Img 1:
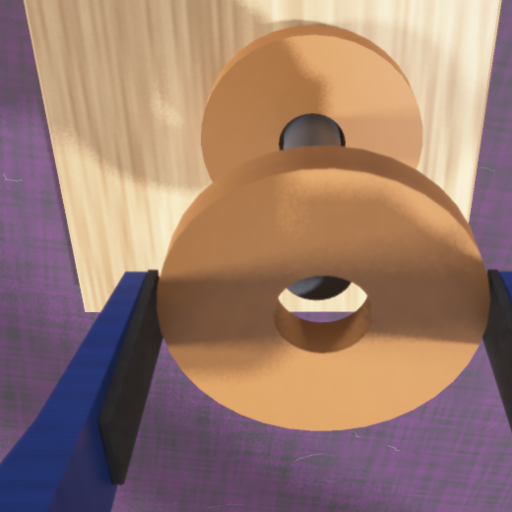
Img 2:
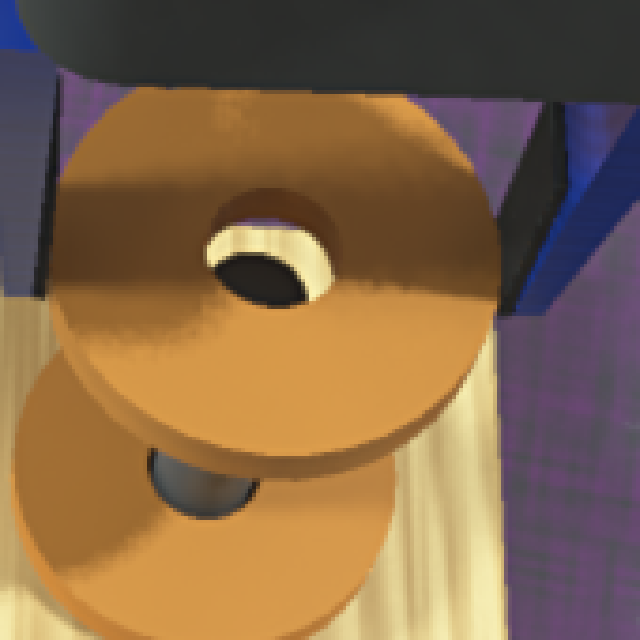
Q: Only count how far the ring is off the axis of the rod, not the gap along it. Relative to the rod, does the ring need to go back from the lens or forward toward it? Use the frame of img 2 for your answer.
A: Forward toward the lens, 0.6 mm.
